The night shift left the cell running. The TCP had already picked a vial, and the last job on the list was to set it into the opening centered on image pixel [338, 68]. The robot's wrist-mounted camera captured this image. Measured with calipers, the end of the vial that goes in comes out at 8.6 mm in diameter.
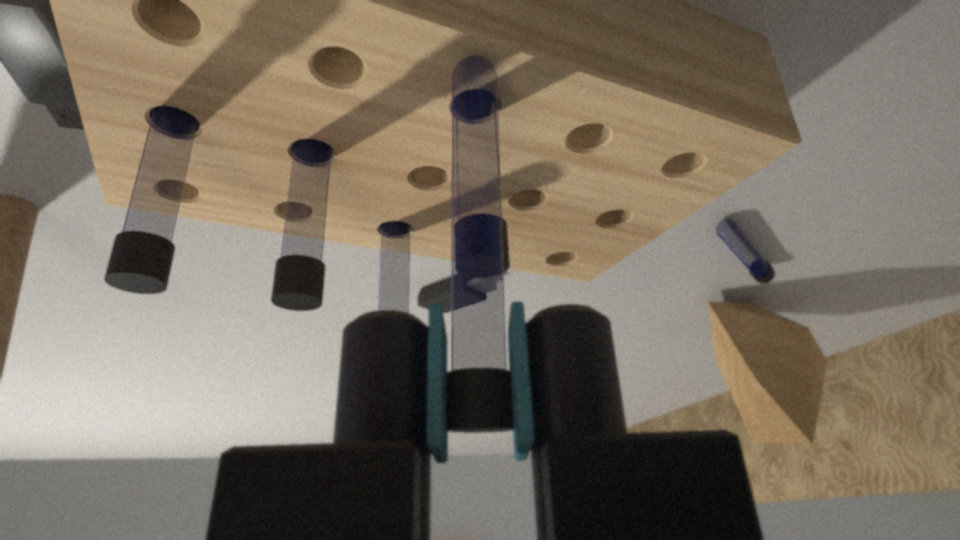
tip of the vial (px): (474, 61)
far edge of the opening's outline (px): (340, 86)
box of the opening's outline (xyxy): [312, 49, 363, 86]
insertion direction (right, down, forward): [-0.04, -0.91, 0.42]
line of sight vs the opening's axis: 47°
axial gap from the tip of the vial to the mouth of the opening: 1.1 mm
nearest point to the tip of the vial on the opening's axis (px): (337, 72)
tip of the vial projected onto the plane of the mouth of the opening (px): (474, 57)

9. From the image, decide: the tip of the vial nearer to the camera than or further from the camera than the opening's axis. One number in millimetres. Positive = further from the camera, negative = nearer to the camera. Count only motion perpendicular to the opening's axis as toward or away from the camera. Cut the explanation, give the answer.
-5.6

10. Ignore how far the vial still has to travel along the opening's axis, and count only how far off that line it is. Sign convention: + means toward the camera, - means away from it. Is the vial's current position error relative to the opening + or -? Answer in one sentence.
The error is +.

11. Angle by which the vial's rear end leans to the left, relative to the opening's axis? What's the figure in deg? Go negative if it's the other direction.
1

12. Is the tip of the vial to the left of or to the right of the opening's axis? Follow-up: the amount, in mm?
right, 26.0 mm

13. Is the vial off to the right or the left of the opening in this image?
The right

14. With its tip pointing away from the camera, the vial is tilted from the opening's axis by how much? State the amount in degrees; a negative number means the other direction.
-5

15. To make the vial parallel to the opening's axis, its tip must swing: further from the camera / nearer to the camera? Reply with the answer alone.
further
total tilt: 5°
